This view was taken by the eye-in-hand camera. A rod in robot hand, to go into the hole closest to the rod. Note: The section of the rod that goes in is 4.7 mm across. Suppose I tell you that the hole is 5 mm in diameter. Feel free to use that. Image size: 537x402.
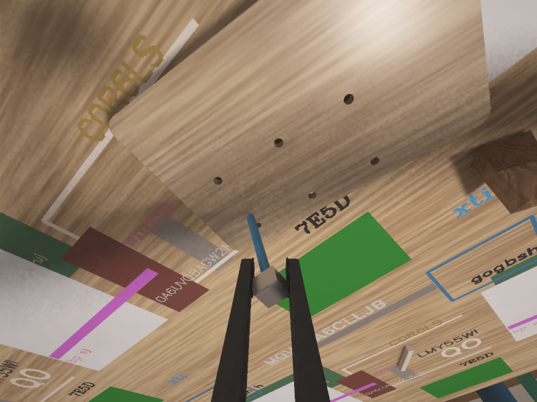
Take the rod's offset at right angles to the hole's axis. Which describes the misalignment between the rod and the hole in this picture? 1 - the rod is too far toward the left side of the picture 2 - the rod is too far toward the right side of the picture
1
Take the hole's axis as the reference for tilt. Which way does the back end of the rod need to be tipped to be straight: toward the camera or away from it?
The back end needs to be tipped away from the camera.
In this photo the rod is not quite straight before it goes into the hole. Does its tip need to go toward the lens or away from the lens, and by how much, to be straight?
Toward the lens, 6°
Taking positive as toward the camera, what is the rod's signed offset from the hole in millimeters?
+10.8 mm
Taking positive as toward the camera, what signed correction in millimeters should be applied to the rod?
-10.8 mm
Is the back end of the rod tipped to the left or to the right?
right
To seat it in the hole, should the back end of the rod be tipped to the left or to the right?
left
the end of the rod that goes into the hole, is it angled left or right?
left
